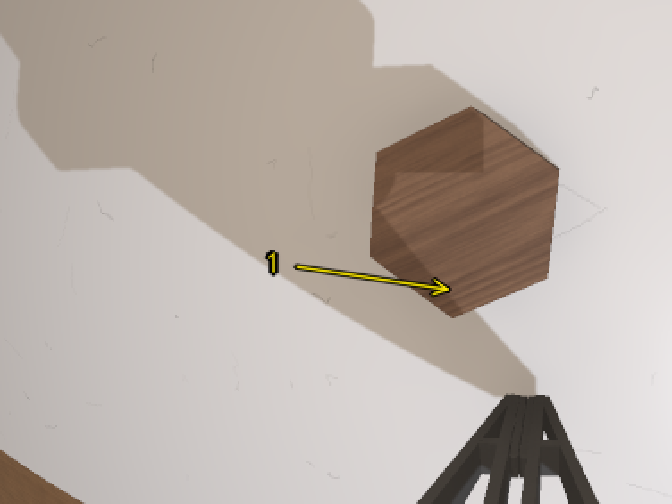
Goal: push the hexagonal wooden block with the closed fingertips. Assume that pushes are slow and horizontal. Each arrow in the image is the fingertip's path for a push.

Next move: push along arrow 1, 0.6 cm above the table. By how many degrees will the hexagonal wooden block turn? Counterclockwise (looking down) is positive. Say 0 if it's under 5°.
20
